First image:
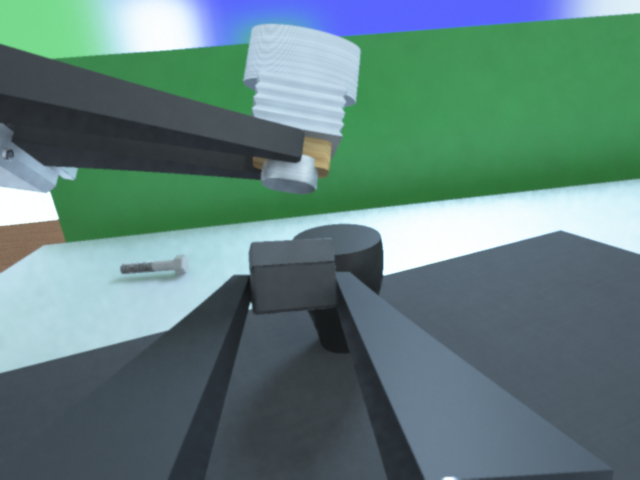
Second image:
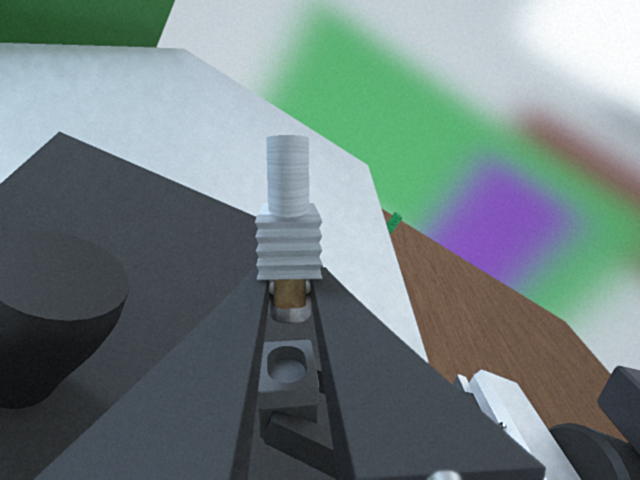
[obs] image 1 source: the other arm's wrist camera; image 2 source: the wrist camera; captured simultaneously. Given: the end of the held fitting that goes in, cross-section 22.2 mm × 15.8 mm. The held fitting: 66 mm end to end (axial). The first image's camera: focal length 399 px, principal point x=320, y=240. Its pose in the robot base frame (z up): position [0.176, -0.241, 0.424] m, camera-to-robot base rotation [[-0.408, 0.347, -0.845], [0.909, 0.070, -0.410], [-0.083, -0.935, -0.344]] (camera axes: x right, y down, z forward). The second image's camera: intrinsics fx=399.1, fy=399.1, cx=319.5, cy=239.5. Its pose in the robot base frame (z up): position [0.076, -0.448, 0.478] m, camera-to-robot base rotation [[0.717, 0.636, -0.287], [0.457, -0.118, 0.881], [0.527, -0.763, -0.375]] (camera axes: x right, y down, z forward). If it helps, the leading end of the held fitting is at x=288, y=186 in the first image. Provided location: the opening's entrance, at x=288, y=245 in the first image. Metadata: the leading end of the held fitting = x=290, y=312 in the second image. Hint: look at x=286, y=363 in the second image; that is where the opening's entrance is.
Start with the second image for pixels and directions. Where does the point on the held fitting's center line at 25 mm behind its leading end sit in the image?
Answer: x=289, y=250

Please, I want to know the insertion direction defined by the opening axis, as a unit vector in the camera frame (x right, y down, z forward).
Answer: [-0.03, 0.92, 0.39]

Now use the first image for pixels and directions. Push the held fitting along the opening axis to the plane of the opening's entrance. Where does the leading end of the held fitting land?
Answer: x=293, y=244

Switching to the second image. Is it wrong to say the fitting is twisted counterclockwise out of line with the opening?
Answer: Yes

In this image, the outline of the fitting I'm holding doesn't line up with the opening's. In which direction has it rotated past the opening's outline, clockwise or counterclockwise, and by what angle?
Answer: Clockwise, 3°.

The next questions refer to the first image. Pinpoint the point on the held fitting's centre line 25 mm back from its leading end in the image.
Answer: x=295, y=128

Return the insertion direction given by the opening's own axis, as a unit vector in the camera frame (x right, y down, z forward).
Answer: [0.09, 0.98, -0.18]

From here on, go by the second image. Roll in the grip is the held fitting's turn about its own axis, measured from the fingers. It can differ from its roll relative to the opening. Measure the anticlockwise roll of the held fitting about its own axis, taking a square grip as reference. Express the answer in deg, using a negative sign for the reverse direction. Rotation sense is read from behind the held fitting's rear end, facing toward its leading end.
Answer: 0

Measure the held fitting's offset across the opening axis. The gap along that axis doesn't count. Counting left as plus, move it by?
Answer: 1.5 mm

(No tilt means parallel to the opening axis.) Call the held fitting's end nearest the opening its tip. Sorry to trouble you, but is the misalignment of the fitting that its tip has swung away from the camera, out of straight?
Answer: No

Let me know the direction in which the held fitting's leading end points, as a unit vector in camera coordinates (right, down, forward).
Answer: [0.00, 0.98, 0.20]

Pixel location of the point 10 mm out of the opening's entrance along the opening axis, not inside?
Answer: x=286, y=343

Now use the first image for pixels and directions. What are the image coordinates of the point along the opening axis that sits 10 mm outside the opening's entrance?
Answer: x=286, y=220

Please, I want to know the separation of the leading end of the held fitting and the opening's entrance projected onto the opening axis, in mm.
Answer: 23.4

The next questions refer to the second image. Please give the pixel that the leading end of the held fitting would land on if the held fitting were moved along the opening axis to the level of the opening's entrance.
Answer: x=290, y=360

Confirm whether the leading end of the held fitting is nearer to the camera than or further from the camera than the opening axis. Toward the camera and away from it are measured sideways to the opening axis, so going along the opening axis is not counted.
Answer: Further
